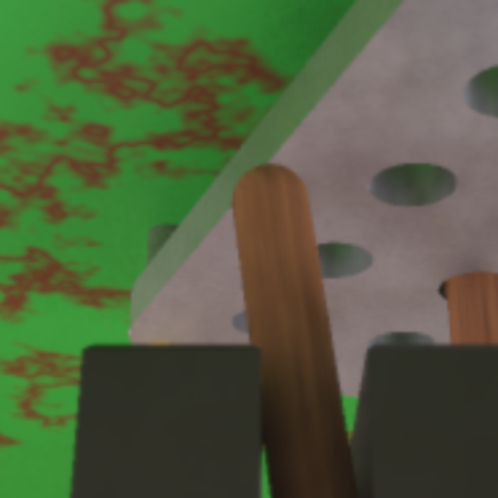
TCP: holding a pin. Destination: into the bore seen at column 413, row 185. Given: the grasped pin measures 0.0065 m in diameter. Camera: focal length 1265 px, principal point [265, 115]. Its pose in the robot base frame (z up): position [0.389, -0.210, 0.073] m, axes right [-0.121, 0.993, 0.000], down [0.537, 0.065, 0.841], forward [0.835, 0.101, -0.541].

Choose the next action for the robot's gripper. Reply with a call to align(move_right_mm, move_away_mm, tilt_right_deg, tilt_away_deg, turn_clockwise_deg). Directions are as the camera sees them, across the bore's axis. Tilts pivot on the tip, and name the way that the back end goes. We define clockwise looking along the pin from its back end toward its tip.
align(13.0, 9.8, -7, -5, 0)
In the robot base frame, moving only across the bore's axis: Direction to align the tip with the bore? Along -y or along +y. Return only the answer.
+y
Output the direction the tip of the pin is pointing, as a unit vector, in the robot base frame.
[-0.06, -0.14, -0.99]
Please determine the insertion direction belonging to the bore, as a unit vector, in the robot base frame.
[0.00, 0.00, -1.00]
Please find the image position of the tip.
[265, 168]
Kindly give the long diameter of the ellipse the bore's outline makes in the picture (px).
89
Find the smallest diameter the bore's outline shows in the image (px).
43
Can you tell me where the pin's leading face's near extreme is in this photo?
[264, 160]
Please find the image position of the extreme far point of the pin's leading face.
[266, 176]
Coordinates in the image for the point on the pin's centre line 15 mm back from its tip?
[290, 336]
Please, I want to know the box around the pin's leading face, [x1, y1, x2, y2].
[248, 160, 282, 176]
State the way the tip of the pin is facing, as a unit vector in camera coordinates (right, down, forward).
[-0.13, -0.87, 0.47]
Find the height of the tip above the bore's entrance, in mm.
3.4
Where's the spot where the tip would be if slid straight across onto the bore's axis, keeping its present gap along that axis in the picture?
[415, 217]
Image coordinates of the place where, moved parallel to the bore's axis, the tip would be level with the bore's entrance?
[265, 134]
